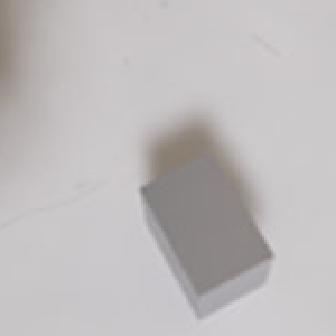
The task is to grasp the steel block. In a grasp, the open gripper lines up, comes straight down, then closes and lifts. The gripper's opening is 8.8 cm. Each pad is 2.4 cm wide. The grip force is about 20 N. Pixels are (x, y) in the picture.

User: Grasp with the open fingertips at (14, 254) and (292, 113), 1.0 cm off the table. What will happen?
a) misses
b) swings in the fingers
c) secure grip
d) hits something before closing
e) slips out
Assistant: c
